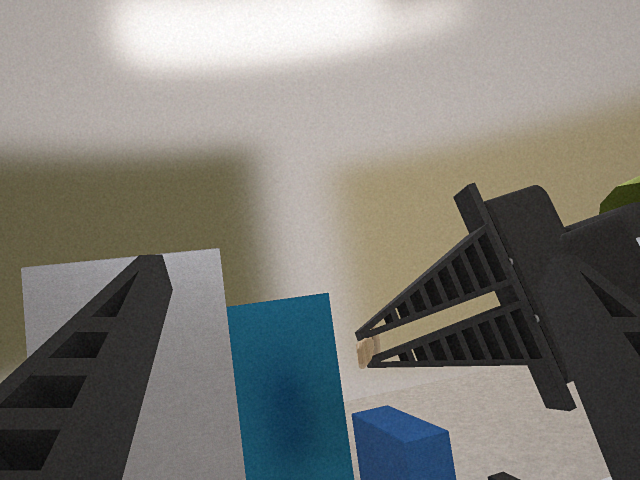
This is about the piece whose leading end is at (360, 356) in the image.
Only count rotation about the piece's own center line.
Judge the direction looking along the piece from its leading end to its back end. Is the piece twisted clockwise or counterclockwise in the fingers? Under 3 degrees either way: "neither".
clockwise
